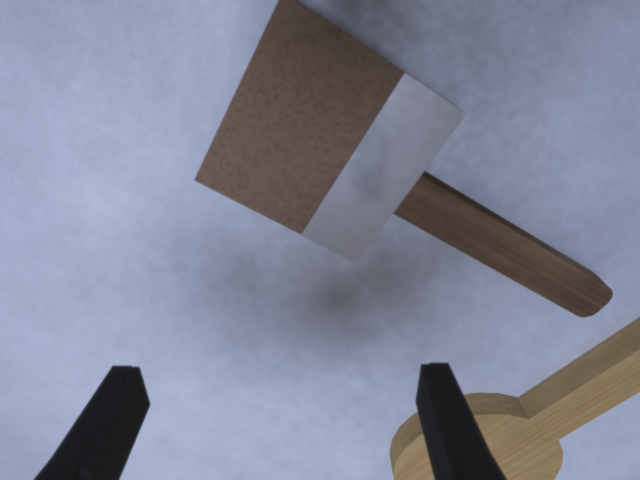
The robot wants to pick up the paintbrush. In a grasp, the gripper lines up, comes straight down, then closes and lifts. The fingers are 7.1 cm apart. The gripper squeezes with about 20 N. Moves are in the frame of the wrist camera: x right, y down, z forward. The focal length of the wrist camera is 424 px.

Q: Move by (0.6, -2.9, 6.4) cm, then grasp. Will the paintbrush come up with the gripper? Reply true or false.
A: false

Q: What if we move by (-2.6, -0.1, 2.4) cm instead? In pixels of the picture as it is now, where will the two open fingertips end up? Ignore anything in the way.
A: (94, 355) and (317, 353)

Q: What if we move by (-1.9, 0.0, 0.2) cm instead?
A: (77, 383) and (345, 380)

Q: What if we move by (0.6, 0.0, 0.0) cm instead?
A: (170, 385) and (442, 382)

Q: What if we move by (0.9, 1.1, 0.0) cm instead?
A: (180, 426) and (451, 423)
